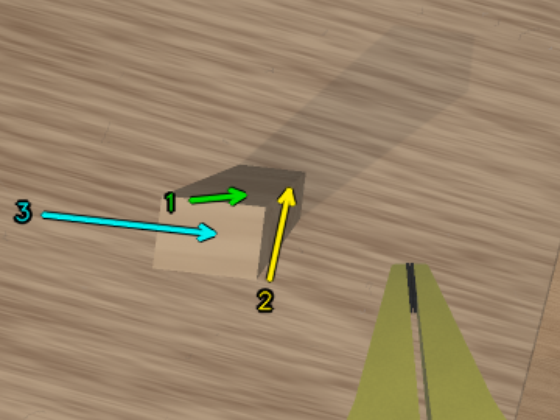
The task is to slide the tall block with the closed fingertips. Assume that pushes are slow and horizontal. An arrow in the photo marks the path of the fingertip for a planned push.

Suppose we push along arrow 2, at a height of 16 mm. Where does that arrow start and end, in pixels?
From [269, 279] to [289, 190]

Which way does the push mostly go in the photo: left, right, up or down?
up

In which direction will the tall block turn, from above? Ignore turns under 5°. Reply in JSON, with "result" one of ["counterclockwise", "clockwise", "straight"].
{"result": "counterclockwise"}
